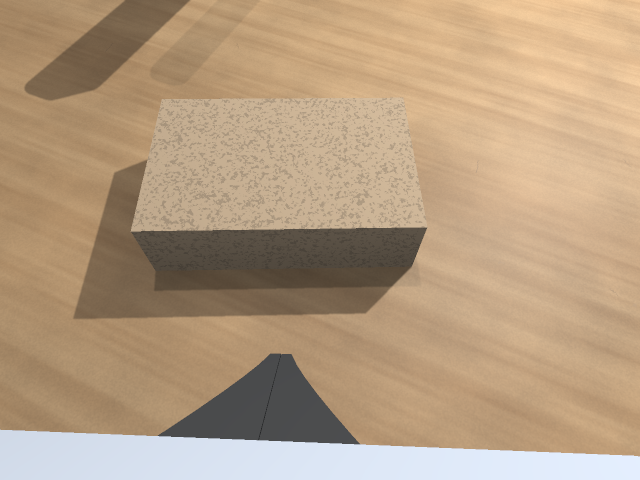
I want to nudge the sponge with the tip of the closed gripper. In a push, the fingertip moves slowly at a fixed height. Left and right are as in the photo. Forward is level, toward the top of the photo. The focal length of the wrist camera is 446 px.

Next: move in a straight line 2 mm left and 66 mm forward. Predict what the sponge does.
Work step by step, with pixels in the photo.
The push goes from (280, 371) to (282, 213).
In the photo, it goes mostly up.
The center of mass is at (284, 181). Projected to the push's height, it's at (284, 191).
The push's line passes through the center of mass.
Pushing up, through the center of mass, slides it with almost no turn.
Answer: It slides along with almost no turn.
